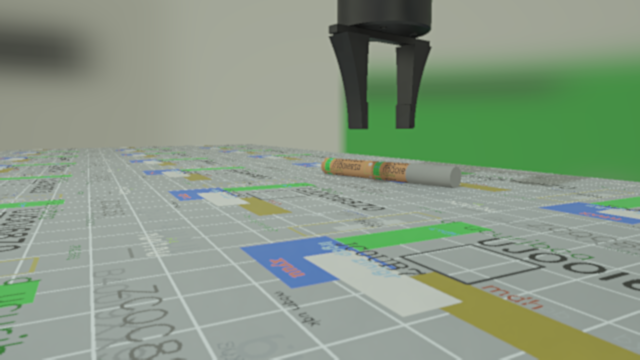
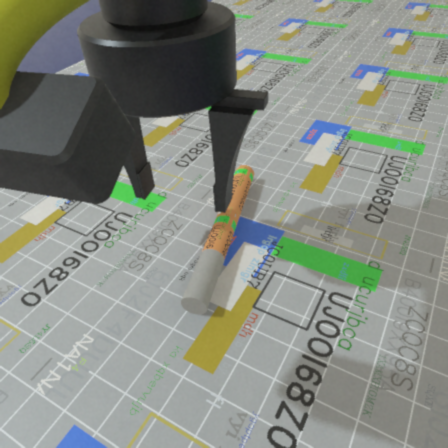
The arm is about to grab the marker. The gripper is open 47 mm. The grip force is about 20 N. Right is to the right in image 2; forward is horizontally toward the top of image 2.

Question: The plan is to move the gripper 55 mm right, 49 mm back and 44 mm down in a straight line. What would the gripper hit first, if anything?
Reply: The marker
